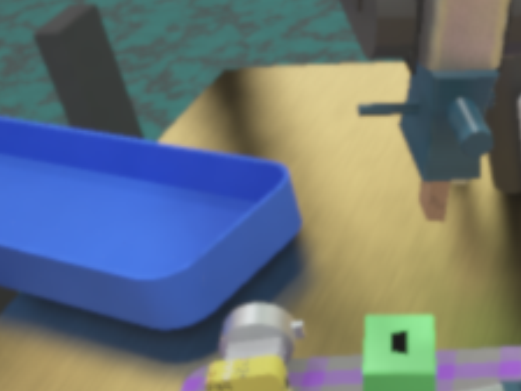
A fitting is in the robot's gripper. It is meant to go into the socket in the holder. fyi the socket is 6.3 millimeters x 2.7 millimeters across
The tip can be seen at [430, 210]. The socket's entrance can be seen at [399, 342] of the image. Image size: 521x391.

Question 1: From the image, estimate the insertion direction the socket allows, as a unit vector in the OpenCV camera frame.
[-0.02, 0.80, 0.60]

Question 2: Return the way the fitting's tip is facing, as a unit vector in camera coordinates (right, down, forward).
[-0.11, 0.74, 0.66]

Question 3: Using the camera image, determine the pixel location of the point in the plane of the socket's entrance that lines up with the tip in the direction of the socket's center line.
[427, 345]

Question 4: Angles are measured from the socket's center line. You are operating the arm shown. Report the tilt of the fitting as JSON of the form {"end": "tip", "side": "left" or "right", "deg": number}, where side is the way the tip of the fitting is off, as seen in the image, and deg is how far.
{"end": "tip", "side": "left", "deg": 5}

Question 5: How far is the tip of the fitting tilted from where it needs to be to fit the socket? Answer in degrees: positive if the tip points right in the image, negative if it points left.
-5°

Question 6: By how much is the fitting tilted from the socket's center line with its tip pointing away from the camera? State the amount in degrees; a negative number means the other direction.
5

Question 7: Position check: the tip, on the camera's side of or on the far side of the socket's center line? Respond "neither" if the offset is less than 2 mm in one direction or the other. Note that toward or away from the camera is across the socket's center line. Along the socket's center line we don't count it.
neither

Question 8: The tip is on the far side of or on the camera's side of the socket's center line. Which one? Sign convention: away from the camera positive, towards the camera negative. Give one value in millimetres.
-1
